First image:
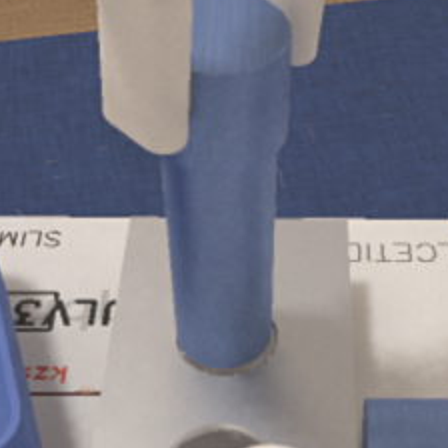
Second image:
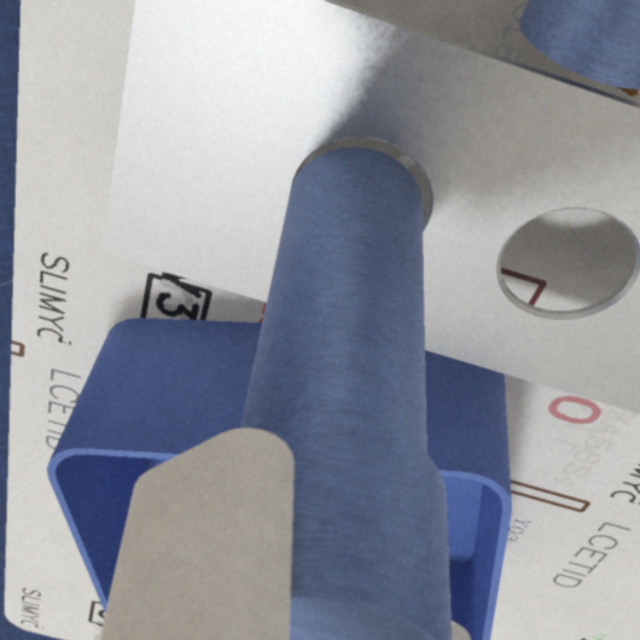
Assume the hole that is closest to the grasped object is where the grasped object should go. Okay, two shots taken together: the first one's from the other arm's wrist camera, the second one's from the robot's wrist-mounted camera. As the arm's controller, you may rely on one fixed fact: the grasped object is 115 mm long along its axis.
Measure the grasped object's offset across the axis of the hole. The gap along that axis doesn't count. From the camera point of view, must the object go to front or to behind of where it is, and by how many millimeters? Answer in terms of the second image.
To front, 0.8 mm
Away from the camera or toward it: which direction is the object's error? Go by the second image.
Away from the camera.
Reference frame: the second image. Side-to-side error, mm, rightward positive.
-1.2 mm
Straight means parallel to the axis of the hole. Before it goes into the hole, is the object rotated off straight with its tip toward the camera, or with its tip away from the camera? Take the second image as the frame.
It's rotated with its tip away from the camera.
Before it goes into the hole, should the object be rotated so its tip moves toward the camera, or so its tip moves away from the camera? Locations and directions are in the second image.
It should be rotated so its tip moves toward the camera.
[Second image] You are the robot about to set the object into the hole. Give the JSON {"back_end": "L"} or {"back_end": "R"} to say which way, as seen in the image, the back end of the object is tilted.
{"back_end": "R"}
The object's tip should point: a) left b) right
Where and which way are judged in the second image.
b
